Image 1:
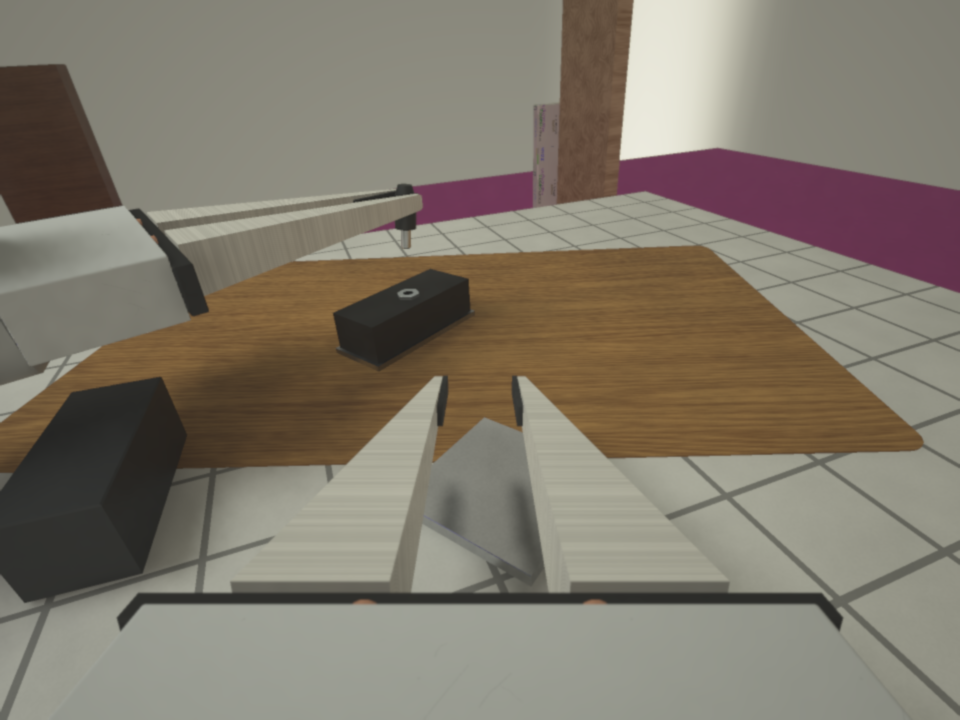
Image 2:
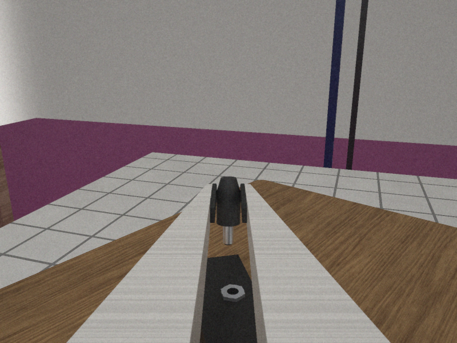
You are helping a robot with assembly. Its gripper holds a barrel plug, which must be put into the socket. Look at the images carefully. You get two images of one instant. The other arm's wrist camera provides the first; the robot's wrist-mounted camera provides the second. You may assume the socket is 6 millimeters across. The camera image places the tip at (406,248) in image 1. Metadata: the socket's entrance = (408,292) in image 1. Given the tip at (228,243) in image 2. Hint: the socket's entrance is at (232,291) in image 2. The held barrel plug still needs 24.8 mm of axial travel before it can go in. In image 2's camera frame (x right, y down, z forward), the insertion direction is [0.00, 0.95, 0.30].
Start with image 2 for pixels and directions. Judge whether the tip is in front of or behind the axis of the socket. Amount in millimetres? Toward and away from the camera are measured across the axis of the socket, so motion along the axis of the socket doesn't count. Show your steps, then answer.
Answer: Image 2: tip at (228,243), socket at (232,291)
Image 1: tip at (406,248), socket at (408,292)
Let g be the gap along the axis, d the offset away from image 2's camera, and s the offset to the right in image 2
s ≈ -2.4 mm
In image 2 it looks 22.6 mm out along the axis: 0.82 g + 0.57 d = 22.6
In image 1 it looks 2.2 mm across the axis (right is positive): 0.88 d + 0.48 s = 2.2
Solving: g = 24.9 mm, d = 3.8 mm
Answer: 3.8 mm behind
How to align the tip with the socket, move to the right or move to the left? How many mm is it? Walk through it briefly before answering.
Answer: Tip at (228,243), socket at (232,291)
Gap along the axis ≈ 24.8 mm
Pushed straight in, it lands at (228,286)
Its miss has a component of 4.6 px to the left
Scale that way ≈ 1.95 px/mm
Offset = 4.6 / 1.95 = 2.4 mm
Answer: 2.4 mm right
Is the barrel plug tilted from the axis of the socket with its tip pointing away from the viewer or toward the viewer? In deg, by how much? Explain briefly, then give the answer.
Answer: Tip at (228,243)
30 mm back along its center line: (228,185)
If it were straight, that would be at (228,187)
The difference has a component of 2.3 px away from the viewer
At about 0.7 px/mm, that's 2.3 / 0.7 = 3.3 mm
Its top leans asin(3.3 / 30) = 6° that way, so its tip points toward the viewer
Answer: 6° toward
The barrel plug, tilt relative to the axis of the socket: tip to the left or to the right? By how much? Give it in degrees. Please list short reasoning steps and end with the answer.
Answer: Tip at (228,243)
30 mm back along its center line: (228,185)
If it were straight, that would be at (228,187)
The difference has a component of 0.3 px to the right
At about 2.08 px/mm, that's 0.3 / 2.08 = 0.1 mm
Its top leans asin(0.1 / 30) = 0° that way
Answer: 0°
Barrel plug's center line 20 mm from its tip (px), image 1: (405,211)
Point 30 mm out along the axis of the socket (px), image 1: (401,241)
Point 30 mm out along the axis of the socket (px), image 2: (233,238)
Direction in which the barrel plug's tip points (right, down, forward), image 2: [-0.01, 0.98, 0.19]
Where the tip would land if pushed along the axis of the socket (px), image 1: (411,289)
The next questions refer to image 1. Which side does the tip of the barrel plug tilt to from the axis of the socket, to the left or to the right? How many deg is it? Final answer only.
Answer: 6° left
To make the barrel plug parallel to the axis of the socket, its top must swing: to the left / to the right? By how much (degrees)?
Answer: 6° left
